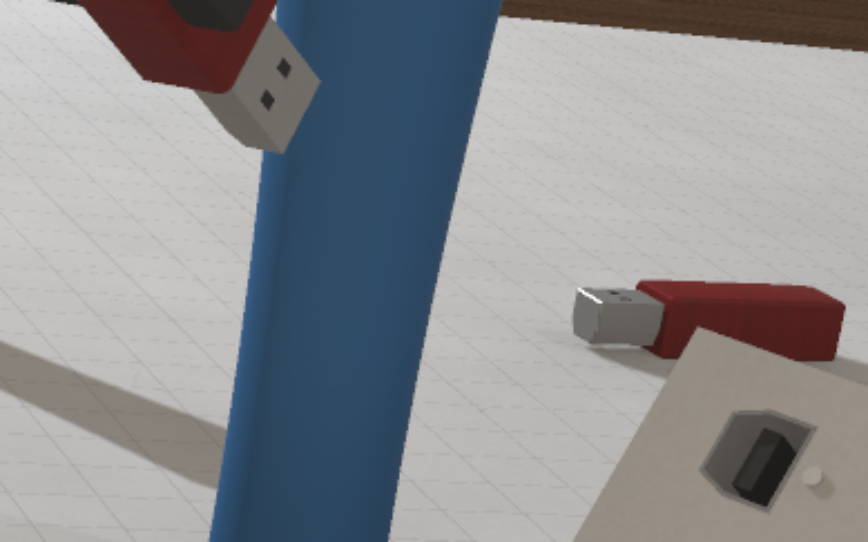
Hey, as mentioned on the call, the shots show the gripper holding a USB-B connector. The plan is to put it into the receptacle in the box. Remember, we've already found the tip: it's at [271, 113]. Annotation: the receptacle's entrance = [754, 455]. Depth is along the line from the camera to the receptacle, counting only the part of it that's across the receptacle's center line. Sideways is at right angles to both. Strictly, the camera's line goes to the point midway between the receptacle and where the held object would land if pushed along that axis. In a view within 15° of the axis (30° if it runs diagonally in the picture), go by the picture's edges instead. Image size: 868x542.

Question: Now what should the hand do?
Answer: Roll the USB-B connector 7 degrees clockwise, as seen from its tail end. Shift the USB-B connector 15 mm right and 36 mm toward the camera. Then slide it straight in.
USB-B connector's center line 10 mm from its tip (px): [222, 51]
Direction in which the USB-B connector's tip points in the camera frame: [0.42, 0.47, 0.78]
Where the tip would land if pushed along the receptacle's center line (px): [450, 323]
